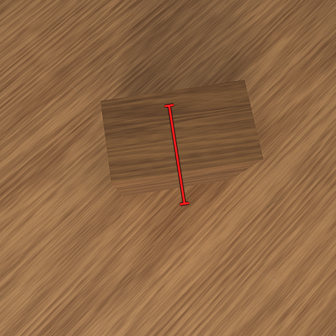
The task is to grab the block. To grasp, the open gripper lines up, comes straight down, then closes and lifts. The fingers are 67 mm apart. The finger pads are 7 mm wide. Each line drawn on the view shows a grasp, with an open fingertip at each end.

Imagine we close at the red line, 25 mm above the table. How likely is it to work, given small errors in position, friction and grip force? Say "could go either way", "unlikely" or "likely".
likely
